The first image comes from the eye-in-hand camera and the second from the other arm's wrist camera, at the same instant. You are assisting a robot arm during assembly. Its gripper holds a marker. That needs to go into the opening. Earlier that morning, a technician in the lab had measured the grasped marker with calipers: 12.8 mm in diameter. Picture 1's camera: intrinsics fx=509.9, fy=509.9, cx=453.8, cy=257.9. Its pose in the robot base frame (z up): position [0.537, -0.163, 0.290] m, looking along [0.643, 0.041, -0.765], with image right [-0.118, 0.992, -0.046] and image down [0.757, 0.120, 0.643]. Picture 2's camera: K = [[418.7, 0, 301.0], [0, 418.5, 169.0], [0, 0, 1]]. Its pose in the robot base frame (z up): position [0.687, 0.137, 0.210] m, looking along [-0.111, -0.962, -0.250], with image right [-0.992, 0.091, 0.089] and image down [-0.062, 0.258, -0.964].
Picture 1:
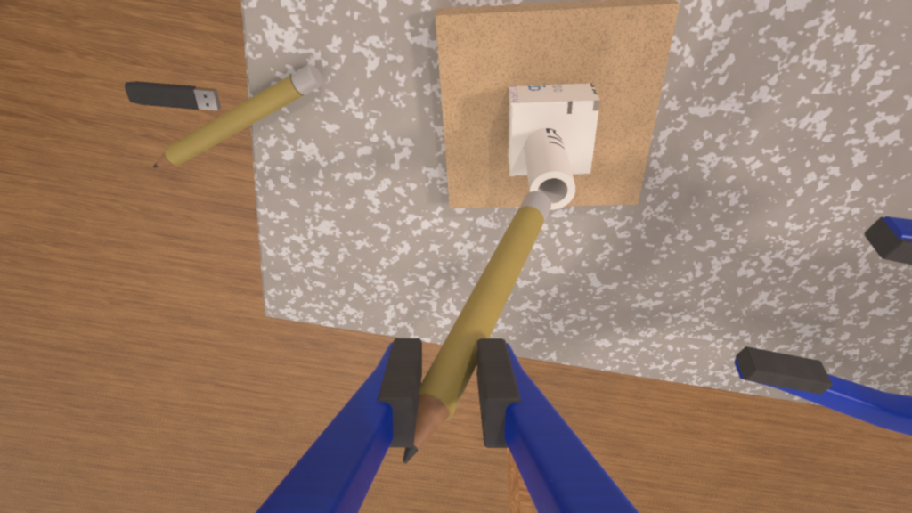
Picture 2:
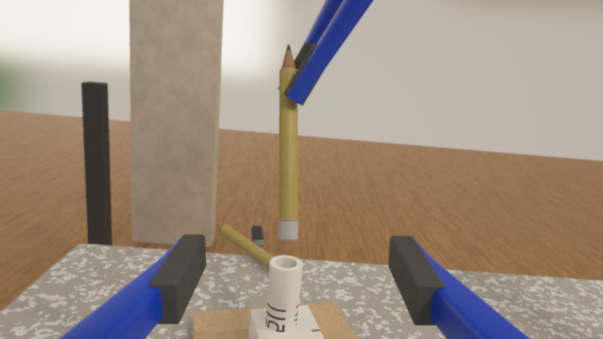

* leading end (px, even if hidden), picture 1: (538, 202)
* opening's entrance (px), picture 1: (552, 191)
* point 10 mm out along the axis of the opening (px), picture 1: (554, 203)
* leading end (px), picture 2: (288, 239)
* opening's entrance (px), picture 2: (286, 262)
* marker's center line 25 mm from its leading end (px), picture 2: (288, 202)
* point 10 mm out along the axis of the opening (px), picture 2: (287, 248)
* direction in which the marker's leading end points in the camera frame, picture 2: [0.00, 1.00, -0.08]
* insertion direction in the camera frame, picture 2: [-0.09, 0.96, 0.25]
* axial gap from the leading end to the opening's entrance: 12.4 mm
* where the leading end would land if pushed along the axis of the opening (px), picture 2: (286, 257)
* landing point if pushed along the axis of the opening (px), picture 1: (535, 187)

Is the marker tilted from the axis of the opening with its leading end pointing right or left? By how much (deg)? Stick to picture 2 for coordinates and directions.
5° right

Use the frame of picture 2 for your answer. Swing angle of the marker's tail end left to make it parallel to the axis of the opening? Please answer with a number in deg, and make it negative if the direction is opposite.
-5

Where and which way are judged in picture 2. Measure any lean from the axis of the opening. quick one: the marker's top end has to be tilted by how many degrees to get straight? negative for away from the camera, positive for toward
+19°

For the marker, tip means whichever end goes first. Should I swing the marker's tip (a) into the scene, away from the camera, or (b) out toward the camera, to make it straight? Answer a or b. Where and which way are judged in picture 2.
a

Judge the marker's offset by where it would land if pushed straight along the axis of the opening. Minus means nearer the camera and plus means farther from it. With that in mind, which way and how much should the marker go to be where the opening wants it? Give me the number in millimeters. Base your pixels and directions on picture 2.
-8.3 mm

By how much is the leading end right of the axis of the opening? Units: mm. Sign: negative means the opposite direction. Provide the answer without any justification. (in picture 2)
0.1
